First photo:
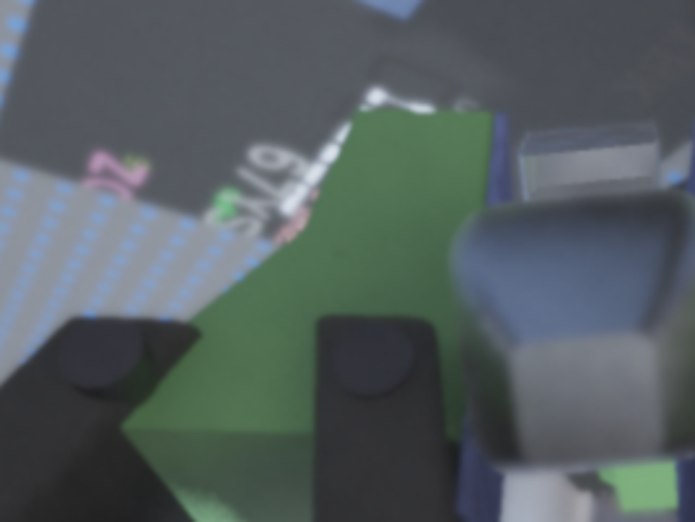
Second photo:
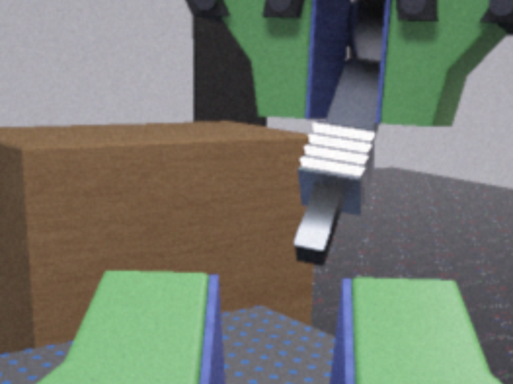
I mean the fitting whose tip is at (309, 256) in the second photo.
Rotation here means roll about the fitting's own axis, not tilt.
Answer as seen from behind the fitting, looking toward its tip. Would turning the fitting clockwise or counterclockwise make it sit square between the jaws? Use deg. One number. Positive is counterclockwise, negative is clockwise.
-7
